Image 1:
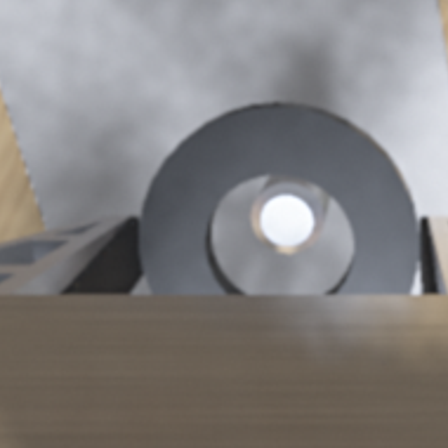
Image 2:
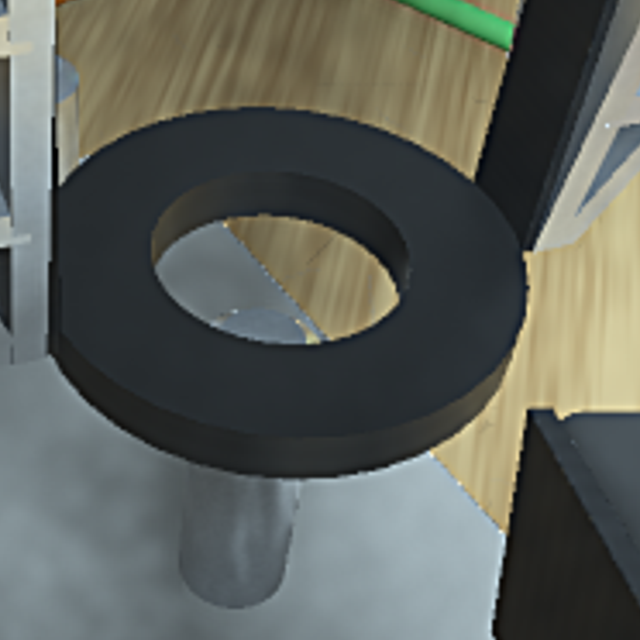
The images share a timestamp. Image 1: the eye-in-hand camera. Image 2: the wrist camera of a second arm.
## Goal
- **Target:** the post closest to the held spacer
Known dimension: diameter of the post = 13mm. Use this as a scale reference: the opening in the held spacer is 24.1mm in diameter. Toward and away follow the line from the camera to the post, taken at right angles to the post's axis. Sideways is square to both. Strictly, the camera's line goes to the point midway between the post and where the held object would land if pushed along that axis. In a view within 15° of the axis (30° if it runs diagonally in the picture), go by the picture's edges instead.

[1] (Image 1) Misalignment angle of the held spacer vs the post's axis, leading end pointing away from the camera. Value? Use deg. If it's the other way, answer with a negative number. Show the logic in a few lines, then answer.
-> Leading end at [283, 237]
10 mm back along its center line: [276, 256]
If it were straight, that would be at [276, 256]
The difference has a component of 0.1 px nearer to the camera
At about 5.98 px/mm, that's 0.1 / 5.98 = 0.0 mm
Its back end leans asin(0.0 / 10) = 0° that way
=> 0
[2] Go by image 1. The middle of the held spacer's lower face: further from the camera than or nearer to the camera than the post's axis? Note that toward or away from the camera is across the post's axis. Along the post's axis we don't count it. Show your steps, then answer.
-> Image 1: leading end at [283, 237], post at [286, 221]
Image 2: leading end at [274, 296], post at [262, 339]
Let g be the gap along the axis, d the offset away from image 1's camera, and s the offset to the right in image 1
s ≈ 0.5 mm
In image 1 it looks 2.8 mm out along the axis: 0.29 g + 0.96 d = 2.8
In image 2 it looks 4.2 mm out along the axis: 0.71 g - 0.7 d + 0.07 s = 4.2
Solving: g = 6.7 mm, d = 0.9 mm
=> Further
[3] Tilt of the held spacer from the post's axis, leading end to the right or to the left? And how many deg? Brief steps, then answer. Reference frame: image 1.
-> Leading end at [283, 237]
10 mm back along its center line: [276, 256]
If it were straight, that would be at [276, 256]
The difference has a component of 0.1 px to the right
At about 6.37 px/mm, that's 0.1 / 6.37 = 0.0 mm
Its back end leans asin(0.0 / 10) = 0° that way
=> 0 degrees
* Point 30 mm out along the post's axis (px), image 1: [264, 278]
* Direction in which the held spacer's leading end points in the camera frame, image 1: [0.00, -0.31, 0.95]
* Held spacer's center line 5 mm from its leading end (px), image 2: [279, 257]
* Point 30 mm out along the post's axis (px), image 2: [296, 88]
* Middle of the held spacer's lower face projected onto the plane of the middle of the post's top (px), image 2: [267, 345]
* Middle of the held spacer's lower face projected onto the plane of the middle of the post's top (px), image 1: [287, 226]
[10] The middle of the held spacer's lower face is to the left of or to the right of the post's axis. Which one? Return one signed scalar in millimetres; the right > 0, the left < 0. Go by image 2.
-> 0.6
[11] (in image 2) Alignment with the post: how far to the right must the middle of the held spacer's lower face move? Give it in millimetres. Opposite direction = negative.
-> -0.6
